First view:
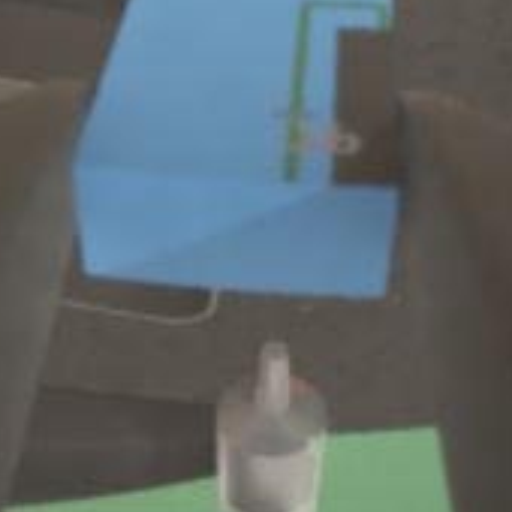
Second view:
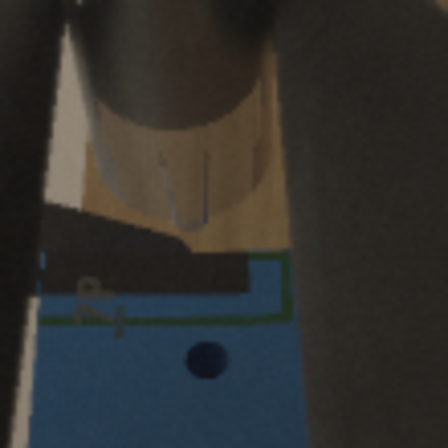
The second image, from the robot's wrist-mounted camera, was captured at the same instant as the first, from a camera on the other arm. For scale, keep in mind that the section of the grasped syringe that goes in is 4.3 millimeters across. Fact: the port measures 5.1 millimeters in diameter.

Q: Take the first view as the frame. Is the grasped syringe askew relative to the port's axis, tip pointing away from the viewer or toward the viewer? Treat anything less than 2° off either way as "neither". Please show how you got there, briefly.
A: Tip at (274, 350)
30 mm back along its center line: (269, 456)
If it were straight, that would be at (269, 456)
The difference has a component of 0.0 px away from the viewer
At about 5.14 px/mm, that's 0.0 / 5.14 = 0.0 mm
Its back end leans asin(0.0 / 30) = 0° that way
=> neither
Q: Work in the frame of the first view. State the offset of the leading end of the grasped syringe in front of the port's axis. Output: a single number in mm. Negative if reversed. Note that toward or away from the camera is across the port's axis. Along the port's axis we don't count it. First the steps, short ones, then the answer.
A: The first view: tip at (274, 350), port at (249, 158)
The second view: tip at (190, 216), port at (207, 360)
Let g be the gap along the axis, d the offset away from the first view's camera, and s the offset to the right in the first view
s ≈ 3.7 mm
In the first view it looks 27.4 mm out along the axis: 0.73 g - 0.68 d + 0.01 s = 27.4
In the second view it looks -0.3 mm across the axis (right is positive): 0.99 d + 0.15 s = -0.3
Solving: g = 36.7 mm, d = -0.9 mm
=> 0.9
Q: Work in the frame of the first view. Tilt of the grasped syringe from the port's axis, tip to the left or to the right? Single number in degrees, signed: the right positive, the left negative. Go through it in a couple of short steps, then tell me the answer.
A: Tip at (274, 350)
30 mm back along its center line: (269, 456)
If it were straight, that would be at (269, 456)
The difference has a component of 0.0 px to the left
At about 6.68 px/mm, that's 0.0 / 6.68 = 0.0 mm
Its back end leans asin(0.0 / 30) = 0° that way
=> 0
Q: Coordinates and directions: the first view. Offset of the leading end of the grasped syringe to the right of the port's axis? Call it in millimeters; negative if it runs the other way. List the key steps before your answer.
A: Tip at (274, 350), port at (249, 158)
Gap along the axis ≈ 36.7 mm
Pushed straight in, it lands at (283, 164)
Its miss has a component of 33.4 px to the right
Scale that way ≈ 8.94 px/mm
Offset = 33.4 / 8.94 = 3.7 mm
=> 3.7
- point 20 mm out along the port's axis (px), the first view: (248, 269)
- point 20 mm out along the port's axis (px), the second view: (202, 306)
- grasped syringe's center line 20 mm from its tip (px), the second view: (181, 128)
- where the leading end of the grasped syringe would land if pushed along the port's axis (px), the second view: (202, 331)
